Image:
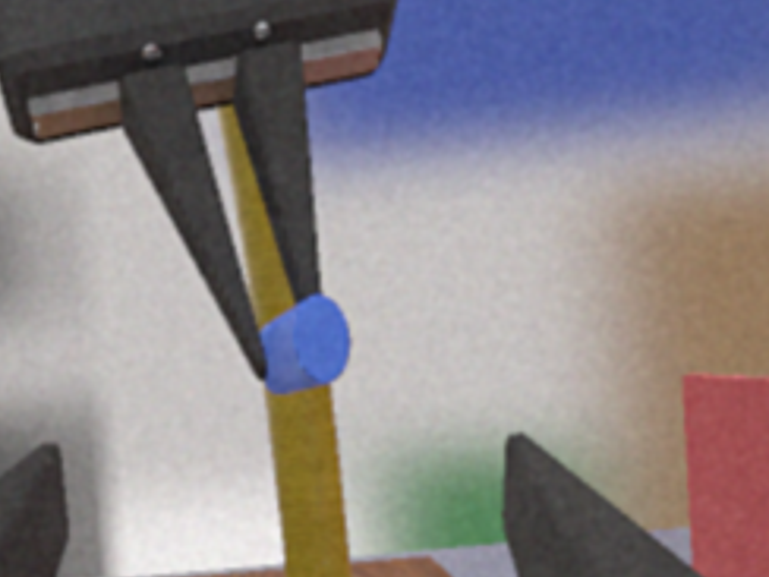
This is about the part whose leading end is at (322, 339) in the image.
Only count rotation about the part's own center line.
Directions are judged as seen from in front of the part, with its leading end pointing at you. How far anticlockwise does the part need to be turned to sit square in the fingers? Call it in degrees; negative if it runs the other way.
9
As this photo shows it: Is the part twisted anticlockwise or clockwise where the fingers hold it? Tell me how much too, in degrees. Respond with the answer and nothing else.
Clockwise, 9°
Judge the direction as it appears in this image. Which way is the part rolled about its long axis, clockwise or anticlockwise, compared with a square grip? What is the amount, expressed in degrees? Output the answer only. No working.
Clockwise, 9°
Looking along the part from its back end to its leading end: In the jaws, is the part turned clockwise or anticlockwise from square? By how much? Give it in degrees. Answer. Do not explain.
Anticlockwise, 9°
